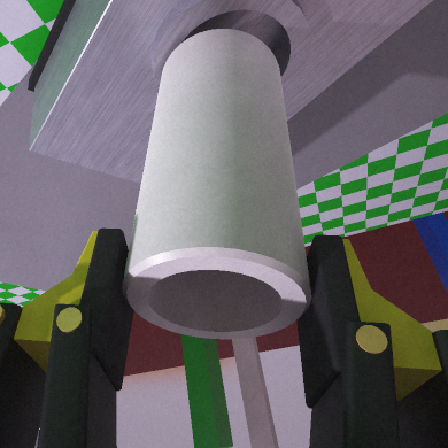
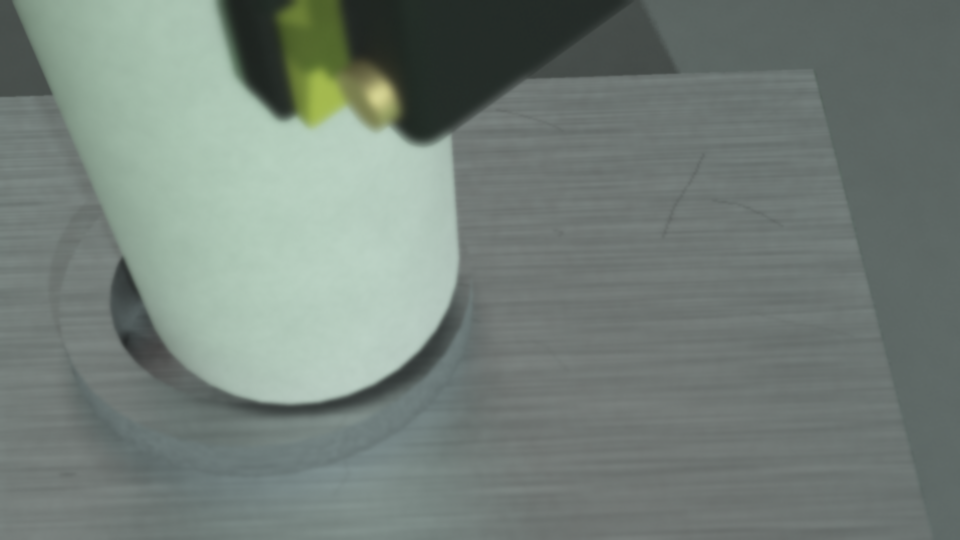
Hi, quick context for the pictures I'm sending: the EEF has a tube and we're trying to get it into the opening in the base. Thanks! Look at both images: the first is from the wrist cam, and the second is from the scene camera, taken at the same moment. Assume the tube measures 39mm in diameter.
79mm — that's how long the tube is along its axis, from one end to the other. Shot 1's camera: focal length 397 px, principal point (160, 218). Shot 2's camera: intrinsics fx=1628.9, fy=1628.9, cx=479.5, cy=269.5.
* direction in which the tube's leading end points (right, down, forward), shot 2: [0.02, 0.48, 0.88]
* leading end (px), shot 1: (219, 87)
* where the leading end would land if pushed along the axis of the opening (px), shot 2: (305, 290)
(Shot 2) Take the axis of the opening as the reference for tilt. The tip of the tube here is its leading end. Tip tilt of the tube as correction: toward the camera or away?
As correction, the tip should be tilted 14° toward the camera.
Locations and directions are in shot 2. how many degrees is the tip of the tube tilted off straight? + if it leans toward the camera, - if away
-14°
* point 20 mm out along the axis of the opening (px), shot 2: (246, 166)
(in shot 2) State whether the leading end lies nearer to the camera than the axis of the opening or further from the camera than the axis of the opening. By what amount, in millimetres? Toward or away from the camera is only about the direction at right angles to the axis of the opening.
nearer, 2.7 mm
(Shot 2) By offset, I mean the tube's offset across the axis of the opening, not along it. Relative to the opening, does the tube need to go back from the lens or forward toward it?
Back from the lens, 2.7 mm.
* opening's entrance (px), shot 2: (266, 281)
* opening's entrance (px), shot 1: (230, 66)
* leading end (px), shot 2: (300, 258)
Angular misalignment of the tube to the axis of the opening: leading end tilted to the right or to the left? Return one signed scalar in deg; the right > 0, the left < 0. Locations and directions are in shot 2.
3
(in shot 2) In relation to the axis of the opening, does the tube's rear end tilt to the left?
yes
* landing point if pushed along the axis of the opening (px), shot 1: (216, 75)
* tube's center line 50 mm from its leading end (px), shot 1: (216, 200)
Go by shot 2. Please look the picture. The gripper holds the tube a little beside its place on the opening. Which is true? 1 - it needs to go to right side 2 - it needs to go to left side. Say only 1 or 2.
2
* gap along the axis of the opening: 5.9 mm
